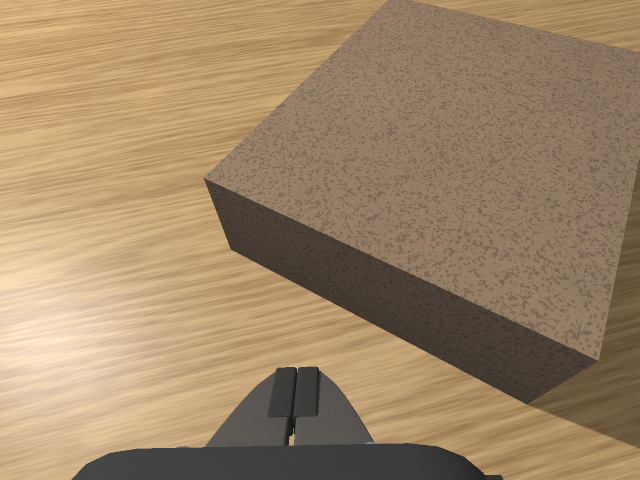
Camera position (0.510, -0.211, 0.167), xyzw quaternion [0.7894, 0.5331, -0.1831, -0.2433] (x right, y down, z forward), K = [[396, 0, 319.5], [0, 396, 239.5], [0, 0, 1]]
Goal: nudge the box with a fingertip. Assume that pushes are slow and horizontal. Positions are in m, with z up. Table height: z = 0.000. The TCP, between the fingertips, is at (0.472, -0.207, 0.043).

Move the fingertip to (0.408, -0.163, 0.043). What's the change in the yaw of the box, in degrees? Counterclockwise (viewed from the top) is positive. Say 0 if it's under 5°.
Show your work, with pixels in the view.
The push goes from (297, 376) to (346, 190).
In the view, it goes mostly up.
The center of mass is at (444, 153). Projected to the push's height, it's at (452, 126).
The push's line passes left of the center of mass.
Pushing up, left of the center of mass, turns it clockwise.
Answer: -7

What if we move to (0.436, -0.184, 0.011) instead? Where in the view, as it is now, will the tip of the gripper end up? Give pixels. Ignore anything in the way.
(325, 300)
